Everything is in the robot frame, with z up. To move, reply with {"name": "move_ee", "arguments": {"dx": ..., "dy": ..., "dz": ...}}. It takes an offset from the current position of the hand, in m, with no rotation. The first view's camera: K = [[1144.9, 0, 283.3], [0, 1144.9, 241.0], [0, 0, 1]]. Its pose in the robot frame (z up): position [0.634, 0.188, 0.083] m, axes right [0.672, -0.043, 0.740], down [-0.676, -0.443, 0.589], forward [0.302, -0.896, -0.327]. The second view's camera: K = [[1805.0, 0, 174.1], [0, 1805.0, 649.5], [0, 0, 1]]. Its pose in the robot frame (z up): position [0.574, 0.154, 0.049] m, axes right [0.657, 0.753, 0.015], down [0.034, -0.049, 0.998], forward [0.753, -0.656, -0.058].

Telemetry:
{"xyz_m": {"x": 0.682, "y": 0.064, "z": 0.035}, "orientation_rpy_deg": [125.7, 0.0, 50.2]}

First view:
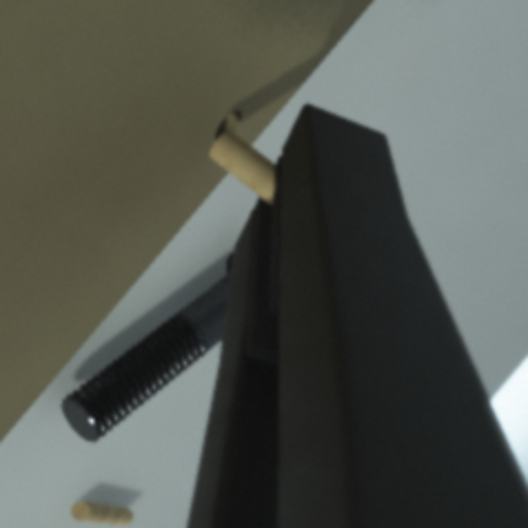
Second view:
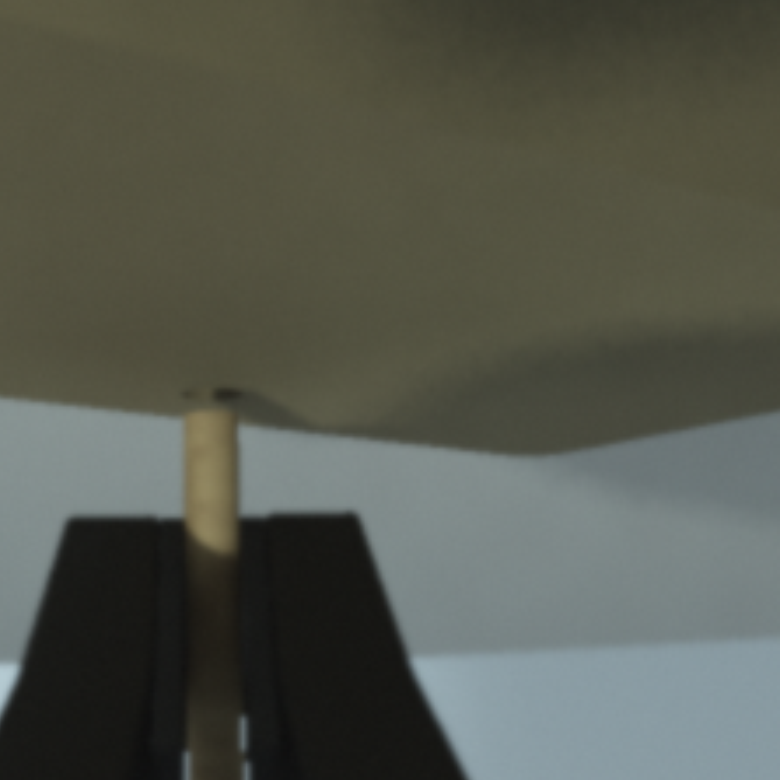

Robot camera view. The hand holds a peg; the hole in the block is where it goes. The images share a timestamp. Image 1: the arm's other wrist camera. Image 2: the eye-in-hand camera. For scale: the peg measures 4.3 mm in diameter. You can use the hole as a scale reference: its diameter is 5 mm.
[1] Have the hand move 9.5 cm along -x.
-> {"name": "move_ee", "arguments": {"dx": -0.095, "dy": 0.000, "dz": 0.000}}
